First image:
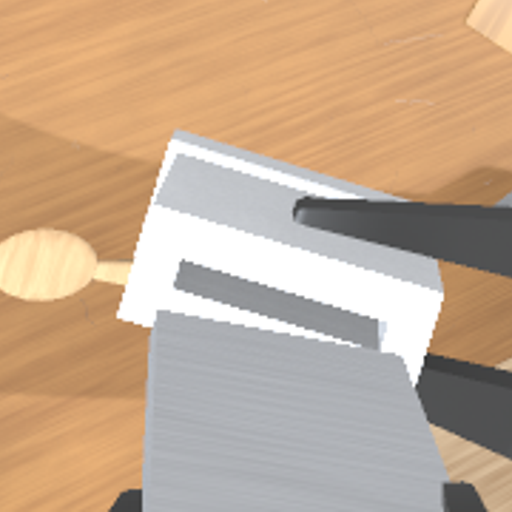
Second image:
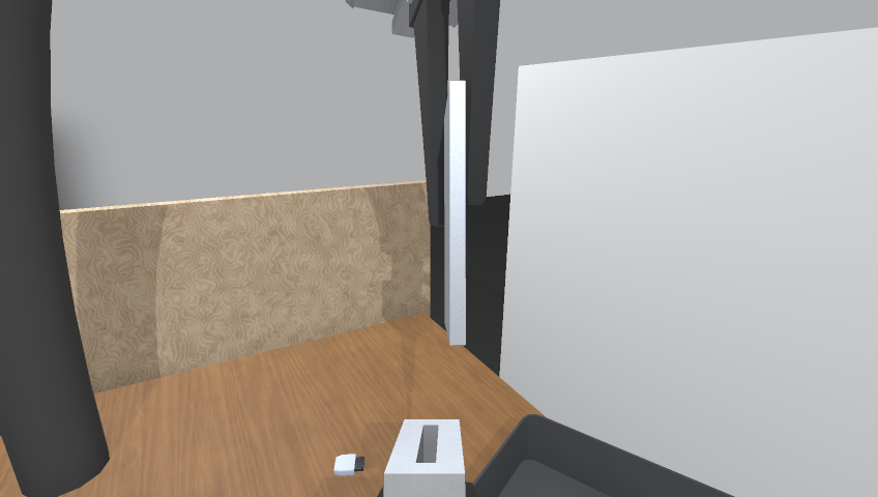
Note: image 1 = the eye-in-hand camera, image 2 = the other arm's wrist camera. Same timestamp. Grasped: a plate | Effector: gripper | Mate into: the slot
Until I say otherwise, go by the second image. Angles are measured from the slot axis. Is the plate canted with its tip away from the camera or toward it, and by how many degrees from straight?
Tip away from the camera, 8°
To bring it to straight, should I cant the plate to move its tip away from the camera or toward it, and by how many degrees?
Tip toward the camera, 8°
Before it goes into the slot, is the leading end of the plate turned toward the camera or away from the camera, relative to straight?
away
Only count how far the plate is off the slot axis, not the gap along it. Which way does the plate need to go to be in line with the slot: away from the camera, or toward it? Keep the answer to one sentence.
It needs to go toward the camera.
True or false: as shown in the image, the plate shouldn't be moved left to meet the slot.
False
